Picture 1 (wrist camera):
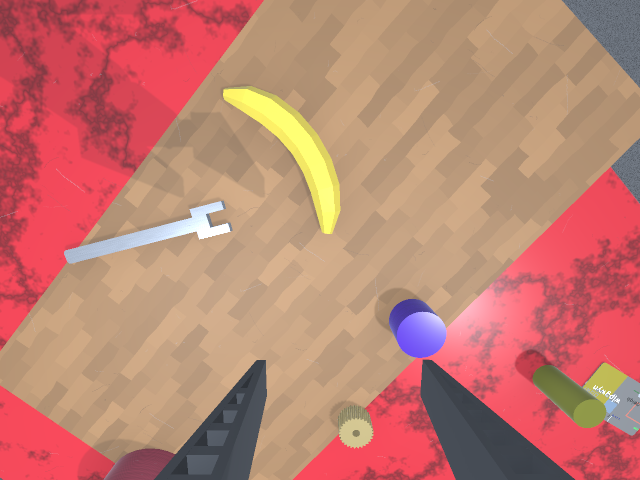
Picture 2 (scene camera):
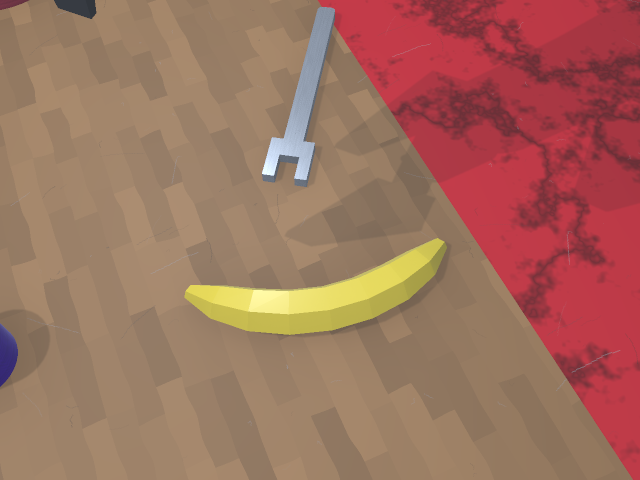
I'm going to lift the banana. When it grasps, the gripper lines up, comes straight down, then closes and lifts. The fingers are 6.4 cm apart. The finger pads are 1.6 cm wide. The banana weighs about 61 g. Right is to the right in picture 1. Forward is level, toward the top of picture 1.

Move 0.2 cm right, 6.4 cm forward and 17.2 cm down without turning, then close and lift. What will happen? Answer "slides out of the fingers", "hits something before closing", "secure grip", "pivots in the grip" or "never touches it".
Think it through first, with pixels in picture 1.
Open fingertips: [298, 201] and [366, 201]
Their height above the table: 0.6 cm
Way in: clear.
The fingers overlap it by 1.6 cm from their tips.
Width at the pads: 2.7 cm
Once gripped, the pads press on it about 5° from head-on.
Weight: about 61 g
Center of mass: [298, 149], 5.5 cm horizontally from the middle of where it's gripped
The pads can hold that.
Answer: secure grip

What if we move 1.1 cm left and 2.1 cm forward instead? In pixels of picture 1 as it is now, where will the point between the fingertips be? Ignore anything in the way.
[317, 331]

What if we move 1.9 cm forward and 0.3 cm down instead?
[343, 332]
